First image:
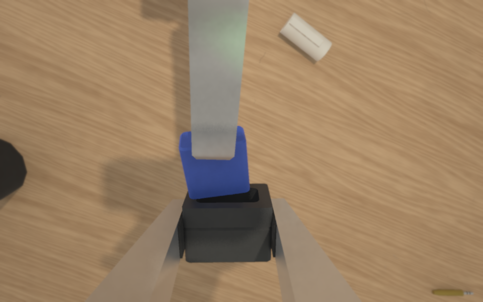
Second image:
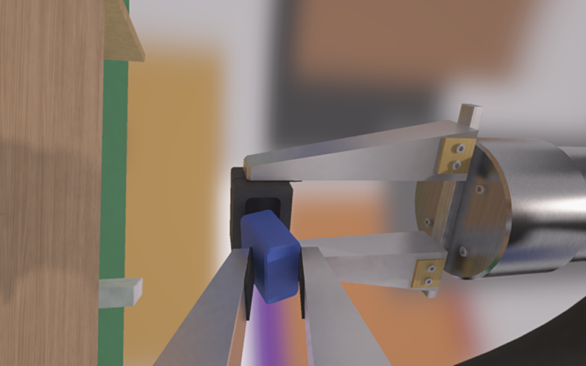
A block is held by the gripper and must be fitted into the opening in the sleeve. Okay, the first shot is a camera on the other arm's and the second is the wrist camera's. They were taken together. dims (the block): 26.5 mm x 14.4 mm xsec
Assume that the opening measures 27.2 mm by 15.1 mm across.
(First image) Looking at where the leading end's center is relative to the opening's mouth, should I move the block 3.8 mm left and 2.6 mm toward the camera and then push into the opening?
Not yet. That move goes the wrong way. Swing the block's back end 5° right and 16° away from the camera, pivoting on its leading end. Turn it 5° clockwise, as seen from its back end. Shift the block 3.8 mm right and 2.6 mm toward the camera. Then guide it straight in.
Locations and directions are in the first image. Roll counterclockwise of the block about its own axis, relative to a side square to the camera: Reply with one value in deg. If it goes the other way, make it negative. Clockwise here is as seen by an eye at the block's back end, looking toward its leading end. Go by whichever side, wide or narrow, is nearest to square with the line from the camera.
-2
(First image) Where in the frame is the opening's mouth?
[228, 194]
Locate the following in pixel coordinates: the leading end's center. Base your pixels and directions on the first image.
[219, 186]
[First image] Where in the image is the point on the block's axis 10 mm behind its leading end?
[216, 168]
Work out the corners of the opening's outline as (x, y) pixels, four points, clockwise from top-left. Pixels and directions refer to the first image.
[199, 188], [257, 187], [259, 202], [195, 202]
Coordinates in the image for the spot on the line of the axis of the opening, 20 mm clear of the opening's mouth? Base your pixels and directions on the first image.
[227, 151]
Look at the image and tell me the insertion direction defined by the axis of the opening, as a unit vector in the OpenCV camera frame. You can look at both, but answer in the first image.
[0.00, 0.96, 0.29]
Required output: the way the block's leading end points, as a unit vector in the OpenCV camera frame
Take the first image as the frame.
[0.07, 0.84, 0.54]
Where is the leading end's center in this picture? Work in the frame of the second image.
[256, 237]
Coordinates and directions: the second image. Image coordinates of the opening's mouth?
[262, 226]
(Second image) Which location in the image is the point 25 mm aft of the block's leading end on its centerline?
[281, 272]
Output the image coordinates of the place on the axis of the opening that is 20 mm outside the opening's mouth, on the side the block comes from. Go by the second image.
[268, 250]
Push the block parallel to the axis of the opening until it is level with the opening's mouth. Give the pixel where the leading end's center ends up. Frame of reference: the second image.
[256, 234]
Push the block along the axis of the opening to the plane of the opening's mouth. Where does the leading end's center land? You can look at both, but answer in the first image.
[219, 192]
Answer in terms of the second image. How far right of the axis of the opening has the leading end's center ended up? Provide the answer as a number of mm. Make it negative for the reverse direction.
-3.3
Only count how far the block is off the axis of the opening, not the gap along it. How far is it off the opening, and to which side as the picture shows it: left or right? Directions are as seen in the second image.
3.3 mm to the left
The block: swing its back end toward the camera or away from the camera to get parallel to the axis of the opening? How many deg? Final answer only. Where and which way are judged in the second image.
Toward, 8°
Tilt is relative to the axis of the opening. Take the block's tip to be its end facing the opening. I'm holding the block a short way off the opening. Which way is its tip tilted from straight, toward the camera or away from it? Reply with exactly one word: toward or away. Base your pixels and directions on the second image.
toward
